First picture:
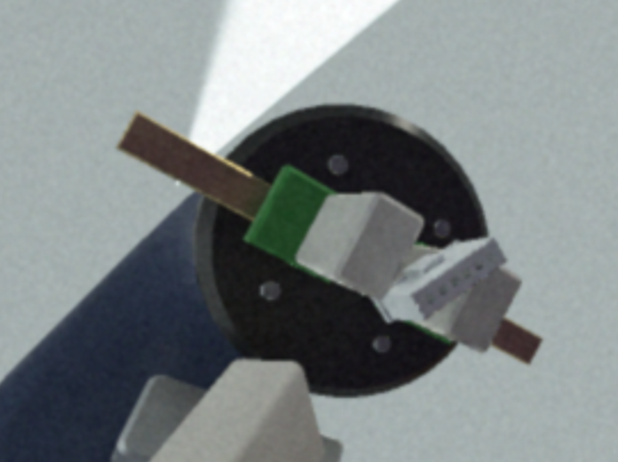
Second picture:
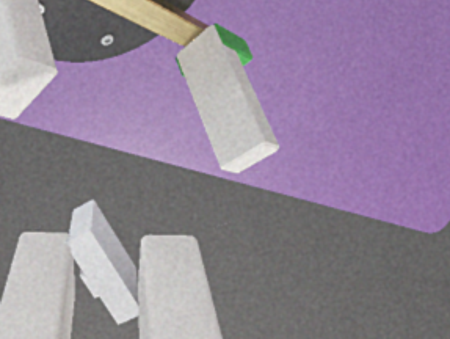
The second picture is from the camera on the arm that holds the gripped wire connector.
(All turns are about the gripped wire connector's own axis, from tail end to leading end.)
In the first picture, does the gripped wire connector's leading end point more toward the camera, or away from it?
Toward
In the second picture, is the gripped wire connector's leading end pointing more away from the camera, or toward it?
Away
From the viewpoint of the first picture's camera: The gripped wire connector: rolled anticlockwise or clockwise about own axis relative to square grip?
Clockwise
